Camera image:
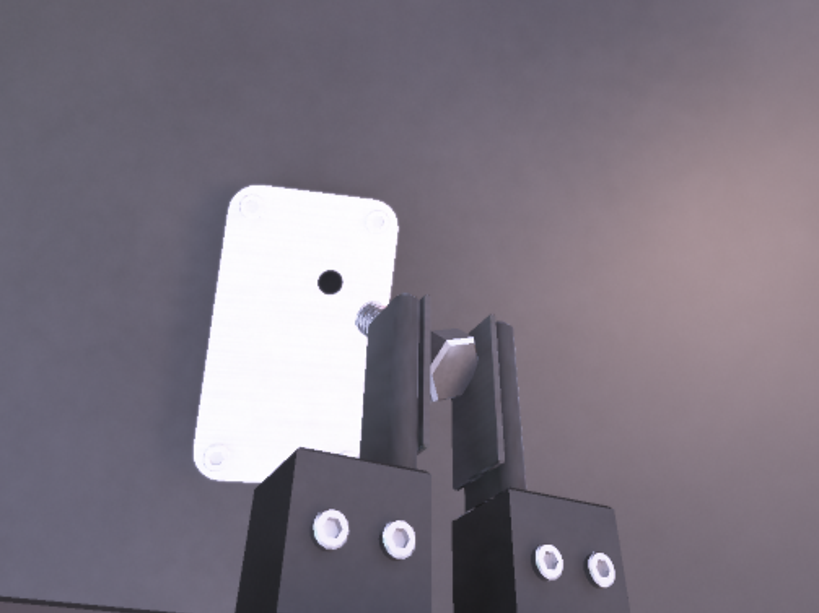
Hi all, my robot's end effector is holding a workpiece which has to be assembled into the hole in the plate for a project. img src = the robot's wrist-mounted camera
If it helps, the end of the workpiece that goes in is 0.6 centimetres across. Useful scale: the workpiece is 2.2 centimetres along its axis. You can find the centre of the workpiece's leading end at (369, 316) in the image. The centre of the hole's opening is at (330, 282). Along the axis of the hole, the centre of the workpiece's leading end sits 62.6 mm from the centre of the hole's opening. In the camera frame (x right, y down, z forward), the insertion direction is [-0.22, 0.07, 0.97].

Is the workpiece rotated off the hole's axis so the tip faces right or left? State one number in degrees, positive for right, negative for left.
-30
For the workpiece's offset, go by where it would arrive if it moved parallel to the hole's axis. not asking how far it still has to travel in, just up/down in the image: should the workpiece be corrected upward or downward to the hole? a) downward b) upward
b
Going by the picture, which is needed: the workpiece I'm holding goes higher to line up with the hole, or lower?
higher
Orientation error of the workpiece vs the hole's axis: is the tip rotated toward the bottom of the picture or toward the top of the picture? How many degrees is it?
17 degrees up
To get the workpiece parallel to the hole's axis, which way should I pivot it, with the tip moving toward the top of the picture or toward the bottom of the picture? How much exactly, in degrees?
17 degrees down
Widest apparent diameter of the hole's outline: 26 px
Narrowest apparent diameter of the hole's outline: 25 px
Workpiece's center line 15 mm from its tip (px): (427, 353)
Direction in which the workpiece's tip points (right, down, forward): [-0.67, -0.23, 0.71]
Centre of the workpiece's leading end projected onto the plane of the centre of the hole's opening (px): (341, 291)
